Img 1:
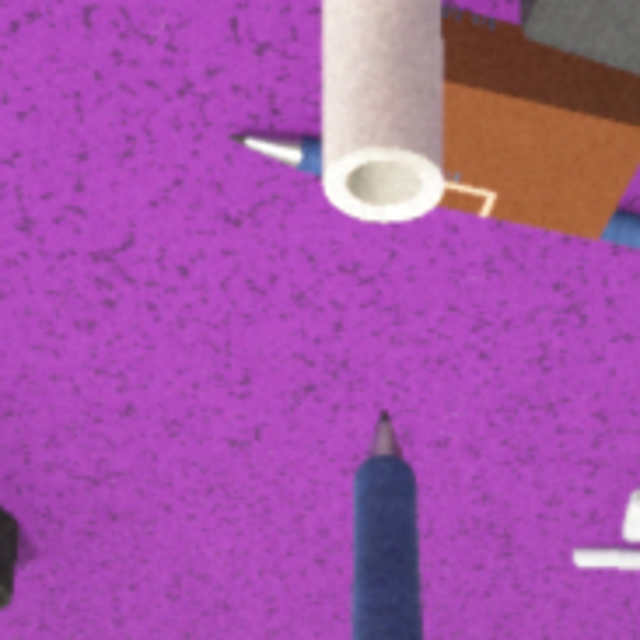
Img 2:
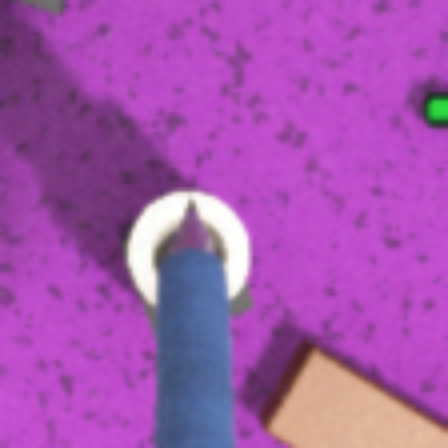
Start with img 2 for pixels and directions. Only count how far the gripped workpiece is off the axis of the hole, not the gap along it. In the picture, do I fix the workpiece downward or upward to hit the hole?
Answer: Fix it downward in the picture.
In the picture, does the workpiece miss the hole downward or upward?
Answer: It misses upward in the picture.
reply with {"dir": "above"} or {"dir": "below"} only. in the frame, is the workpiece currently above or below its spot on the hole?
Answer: {"dir": "above"}
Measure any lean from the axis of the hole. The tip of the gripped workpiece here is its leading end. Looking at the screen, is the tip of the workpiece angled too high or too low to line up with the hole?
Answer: Too high
